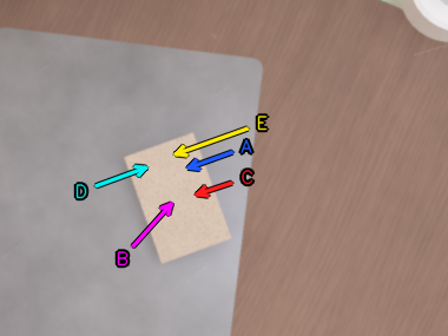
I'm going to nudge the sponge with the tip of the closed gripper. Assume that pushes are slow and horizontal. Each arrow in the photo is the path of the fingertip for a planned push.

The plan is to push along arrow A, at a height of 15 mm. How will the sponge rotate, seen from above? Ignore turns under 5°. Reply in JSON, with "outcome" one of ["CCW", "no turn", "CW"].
{"outcome": "CCW"}
